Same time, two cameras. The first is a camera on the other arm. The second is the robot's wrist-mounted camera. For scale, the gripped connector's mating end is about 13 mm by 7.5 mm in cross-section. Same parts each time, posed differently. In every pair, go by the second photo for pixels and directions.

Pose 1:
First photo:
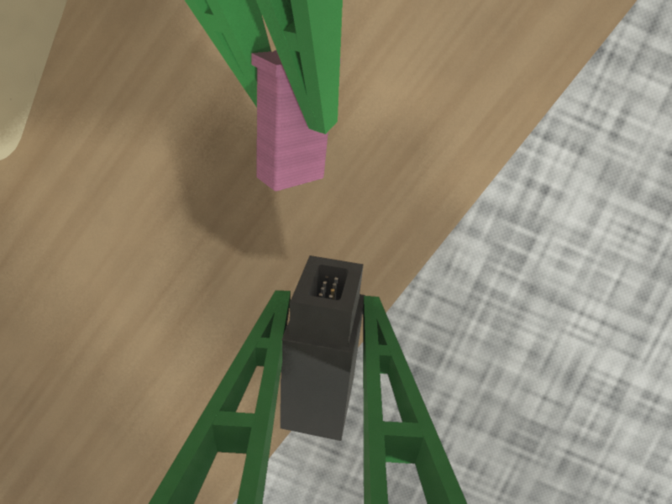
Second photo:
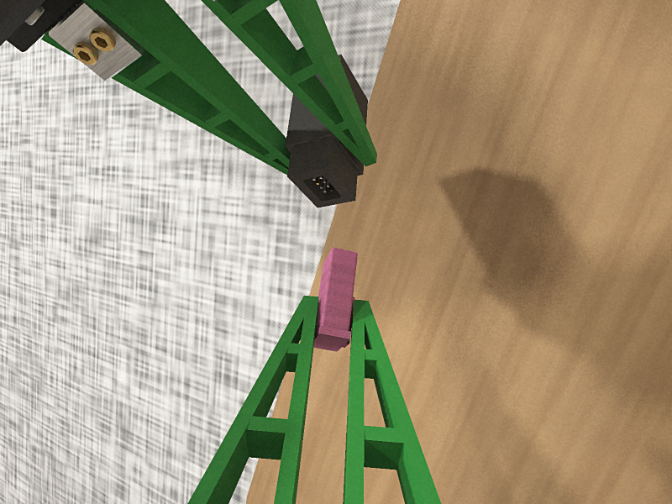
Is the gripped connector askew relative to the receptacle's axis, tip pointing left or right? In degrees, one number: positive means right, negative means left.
3
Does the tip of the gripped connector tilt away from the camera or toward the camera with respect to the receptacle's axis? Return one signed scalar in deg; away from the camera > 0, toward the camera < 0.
1
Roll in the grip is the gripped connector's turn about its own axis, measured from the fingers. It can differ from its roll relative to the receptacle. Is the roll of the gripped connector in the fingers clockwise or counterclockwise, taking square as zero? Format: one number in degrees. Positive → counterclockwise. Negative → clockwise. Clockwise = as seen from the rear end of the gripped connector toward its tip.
-12
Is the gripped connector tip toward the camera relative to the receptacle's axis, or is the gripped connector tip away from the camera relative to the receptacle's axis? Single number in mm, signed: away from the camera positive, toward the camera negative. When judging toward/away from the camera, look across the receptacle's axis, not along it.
-7
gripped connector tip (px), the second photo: (339, 258)
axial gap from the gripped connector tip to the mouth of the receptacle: 28 mm

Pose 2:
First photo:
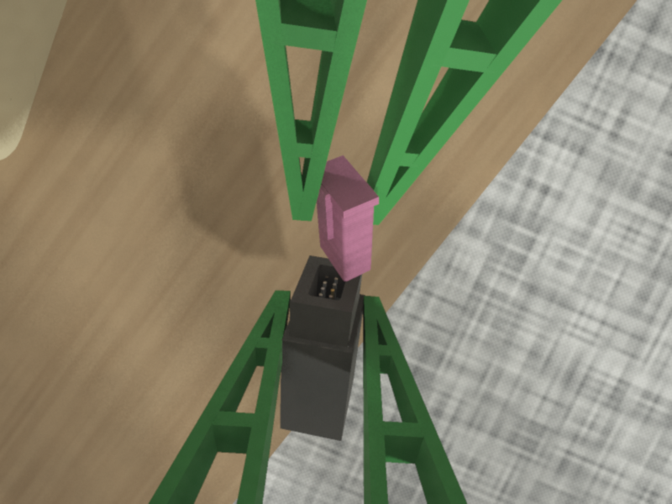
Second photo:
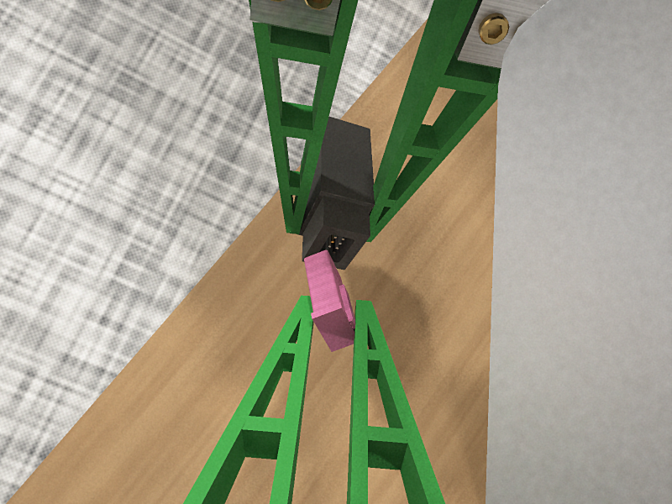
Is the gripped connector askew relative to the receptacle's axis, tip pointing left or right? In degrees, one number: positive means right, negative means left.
-9
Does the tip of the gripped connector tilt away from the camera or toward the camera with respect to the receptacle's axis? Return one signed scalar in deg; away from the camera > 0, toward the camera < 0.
17
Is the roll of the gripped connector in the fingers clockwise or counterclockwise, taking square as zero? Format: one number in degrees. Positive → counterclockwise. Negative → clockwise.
23
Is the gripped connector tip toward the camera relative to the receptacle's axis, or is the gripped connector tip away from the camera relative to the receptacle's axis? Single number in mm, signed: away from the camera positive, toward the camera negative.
1
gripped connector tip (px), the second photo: (322, 268)
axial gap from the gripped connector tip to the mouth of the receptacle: 7 mm
